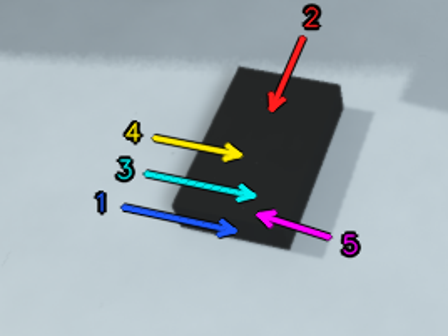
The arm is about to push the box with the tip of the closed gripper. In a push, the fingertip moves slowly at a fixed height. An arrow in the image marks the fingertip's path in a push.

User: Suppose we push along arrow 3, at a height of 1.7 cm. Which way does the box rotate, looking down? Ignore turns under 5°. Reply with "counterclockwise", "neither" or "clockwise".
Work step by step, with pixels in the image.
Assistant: The push goes from (146, 173) to (252, 195).
In the image, it goes mostly right.
The center of mass is at (262, 153). Projected to the push's height, it's at (261, 148).
The push's line passes below the center of mass.
Pushing right, below the center of mass, turns it counterclockwise.
Answer: counterclockwise
